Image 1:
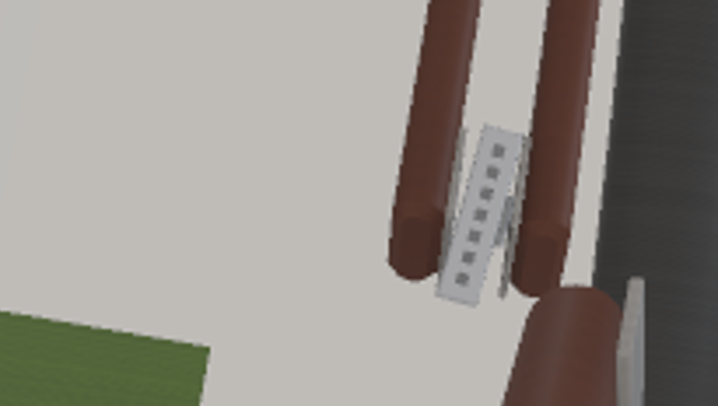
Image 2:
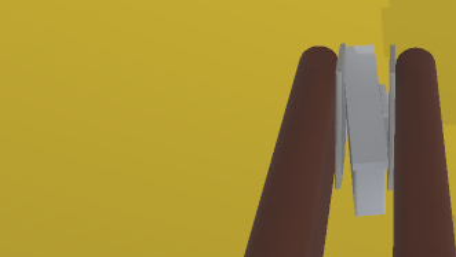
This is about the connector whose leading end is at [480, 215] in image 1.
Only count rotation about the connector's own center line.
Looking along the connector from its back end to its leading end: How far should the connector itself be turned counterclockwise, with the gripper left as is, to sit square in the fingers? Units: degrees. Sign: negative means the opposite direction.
-7
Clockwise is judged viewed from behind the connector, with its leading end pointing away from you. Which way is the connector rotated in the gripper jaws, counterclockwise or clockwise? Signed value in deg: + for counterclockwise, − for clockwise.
7
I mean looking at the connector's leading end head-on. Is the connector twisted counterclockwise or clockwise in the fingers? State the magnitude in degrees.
7 degrees clockwise
